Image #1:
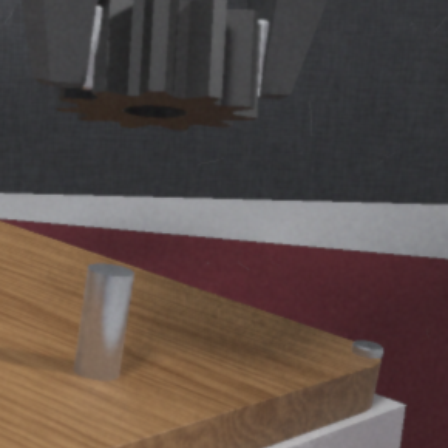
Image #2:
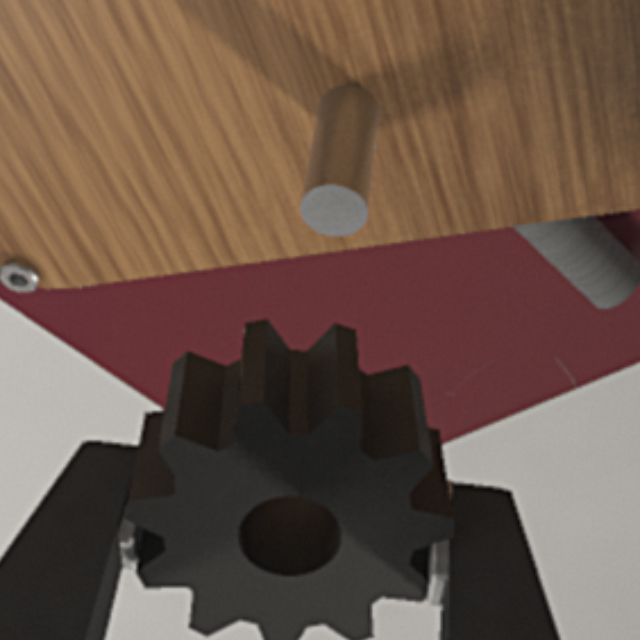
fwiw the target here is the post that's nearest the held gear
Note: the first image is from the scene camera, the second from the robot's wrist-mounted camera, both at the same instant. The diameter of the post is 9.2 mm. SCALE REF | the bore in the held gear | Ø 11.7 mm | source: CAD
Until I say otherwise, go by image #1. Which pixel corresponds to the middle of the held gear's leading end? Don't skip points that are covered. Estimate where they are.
(155, 111)
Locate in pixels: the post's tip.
(111, 270)
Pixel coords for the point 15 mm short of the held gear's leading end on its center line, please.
(159, 31)
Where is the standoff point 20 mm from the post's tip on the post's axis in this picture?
(125, 170)
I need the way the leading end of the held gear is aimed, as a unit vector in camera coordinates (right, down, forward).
[-0.07, 0.99, -0.10]
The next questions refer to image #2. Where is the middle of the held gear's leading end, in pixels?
(291, 446)
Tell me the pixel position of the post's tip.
(333, 211)
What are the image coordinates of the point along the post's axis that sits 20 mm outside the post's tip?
(317, 320)
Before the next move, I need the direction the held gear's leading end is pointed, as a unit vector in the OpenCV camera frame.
[-0.01, -0.57, 0.82]
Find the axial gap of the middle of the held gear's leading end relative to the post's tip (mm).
33.1 mm
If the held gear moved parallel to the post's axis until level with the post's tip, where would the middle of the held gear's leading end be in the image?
(320, 258)
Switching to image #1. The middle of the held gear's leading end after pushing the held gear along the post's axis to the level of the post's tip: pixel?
(129, 284)
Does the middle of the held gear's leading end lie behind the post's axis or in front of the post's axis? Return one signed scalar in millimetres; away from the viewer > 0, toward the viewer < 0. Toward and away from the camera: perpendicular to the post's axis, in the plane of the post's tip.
-8.5
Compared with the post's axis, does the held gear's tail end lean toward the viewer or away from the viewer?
Away
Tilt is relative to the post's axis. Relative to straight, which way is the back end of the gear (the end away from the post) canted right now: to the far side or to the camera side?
Far side
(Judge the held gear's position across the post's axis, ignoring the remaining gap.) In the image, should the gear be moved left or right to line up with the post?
Left
